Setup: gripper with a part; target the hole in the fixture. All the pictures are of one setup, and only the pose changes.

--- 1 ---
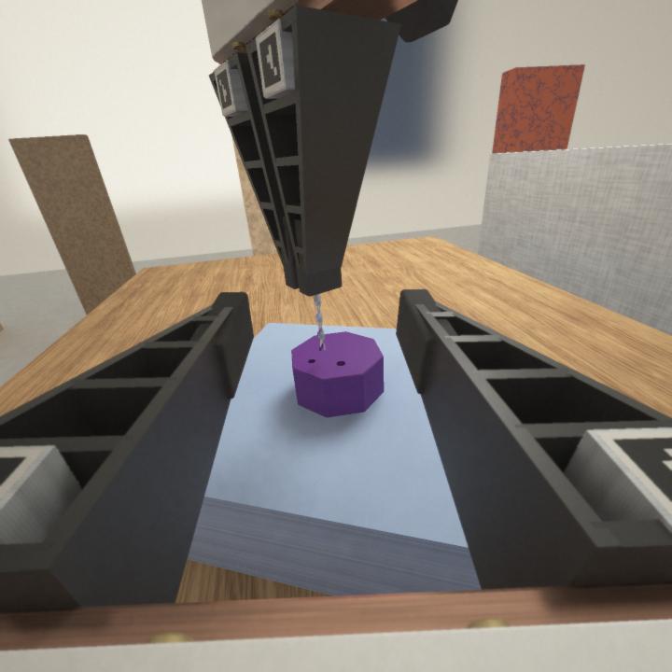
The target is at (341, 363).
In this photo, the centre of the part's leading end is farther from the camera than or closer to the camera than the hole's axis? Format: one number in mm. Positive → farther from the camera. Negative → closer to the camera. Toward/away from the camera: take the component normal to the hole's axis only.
4

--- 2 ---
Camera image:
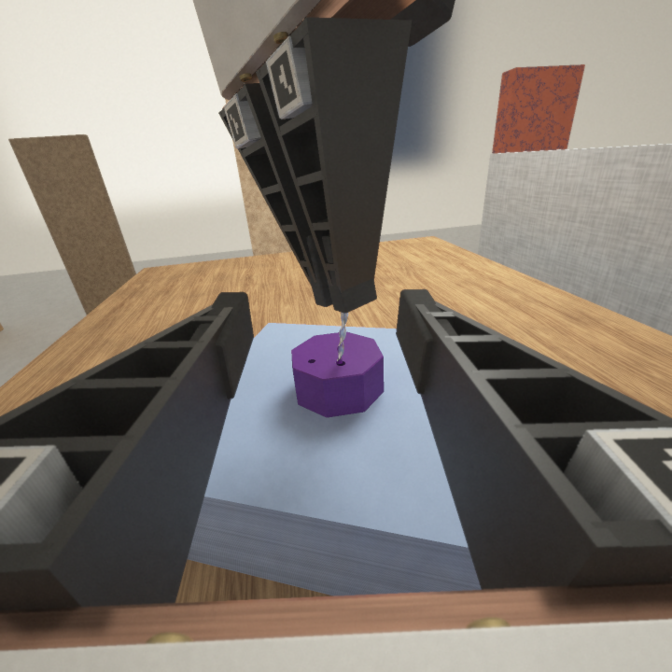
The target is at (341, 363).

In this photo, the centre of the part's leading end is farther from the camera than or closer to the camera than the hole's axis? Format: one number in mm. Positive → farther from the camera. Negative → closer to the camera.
-2

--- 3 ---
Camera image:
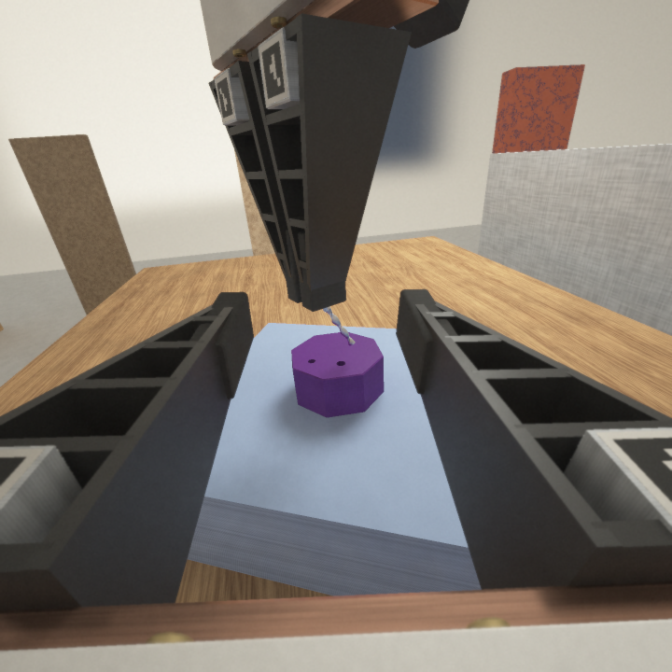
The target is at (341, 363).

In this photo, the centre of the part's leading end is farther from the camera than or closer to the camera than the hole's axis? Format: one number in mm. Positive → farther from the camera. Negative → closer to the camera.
5

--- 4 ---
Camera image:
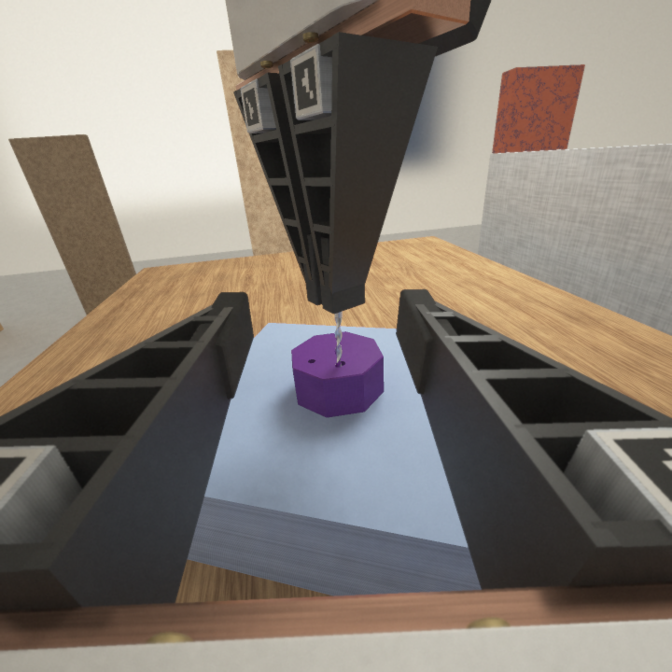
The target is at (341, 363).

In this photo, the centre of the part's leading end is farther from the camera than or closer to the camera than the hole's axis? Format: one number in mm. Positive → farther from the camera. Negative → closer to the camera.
-3

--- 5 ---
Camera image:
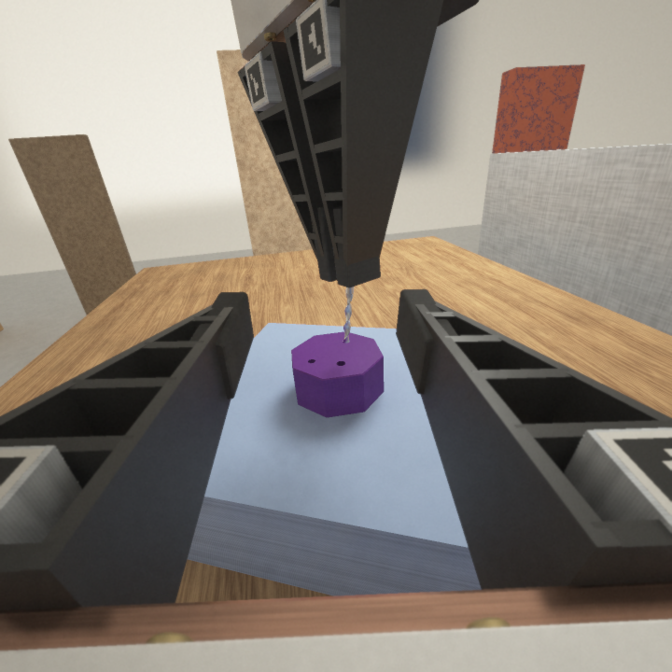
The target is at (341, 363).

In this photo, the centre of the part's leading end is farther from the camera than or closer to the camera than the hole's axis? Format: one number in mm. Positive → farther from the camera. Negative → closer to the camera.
4

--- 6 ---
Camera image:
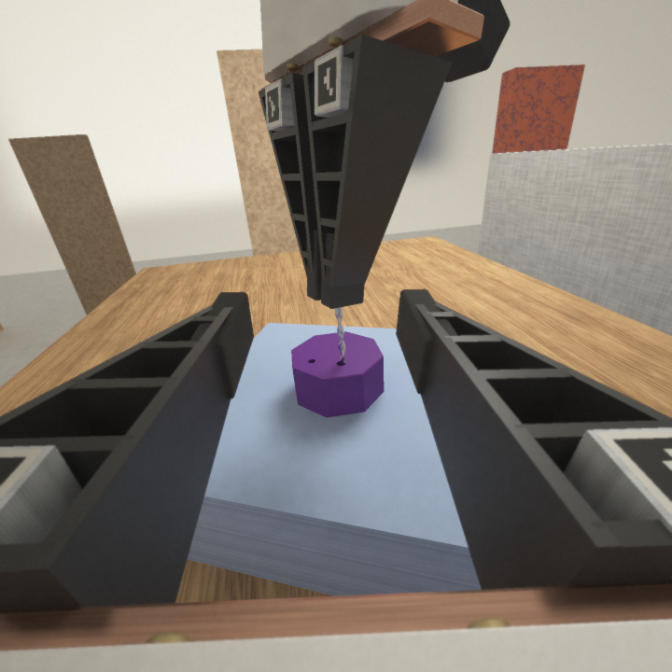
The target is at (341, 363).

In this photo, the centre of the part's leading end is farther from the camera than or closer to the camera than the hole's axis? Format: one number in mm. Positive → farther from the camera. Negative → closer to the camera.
1

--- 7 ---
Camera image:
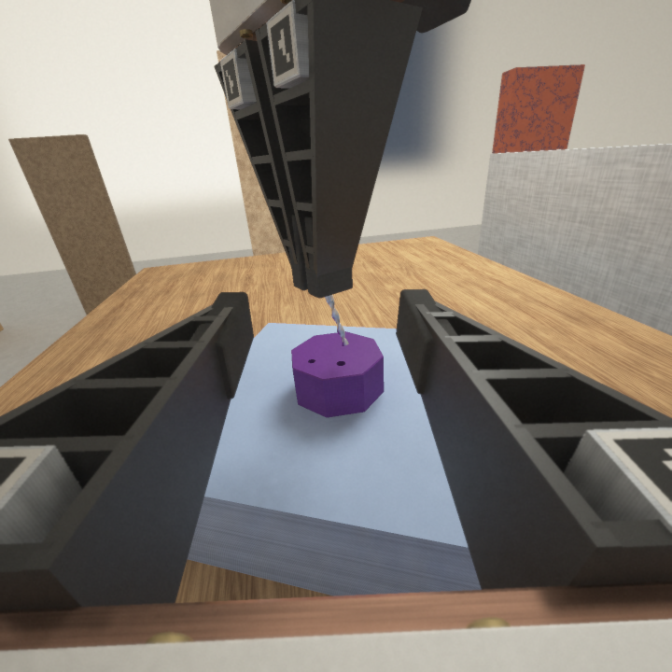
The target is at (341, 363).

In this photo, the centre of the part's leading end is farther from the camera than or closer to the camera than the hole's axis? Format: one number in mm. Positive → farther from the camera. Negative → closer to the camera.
2

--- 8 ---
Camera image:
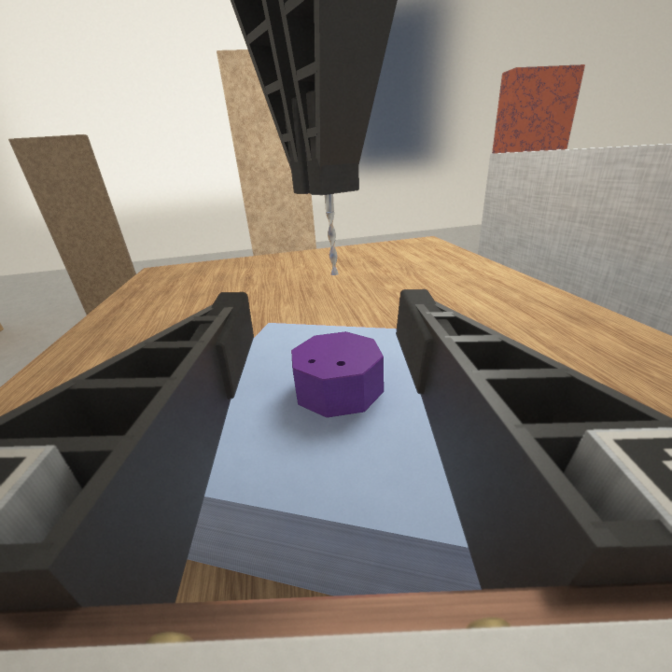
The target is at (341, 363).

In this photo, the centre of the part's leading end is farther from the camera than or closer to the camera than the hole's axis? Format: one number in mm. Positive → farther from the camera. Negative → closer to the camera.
0
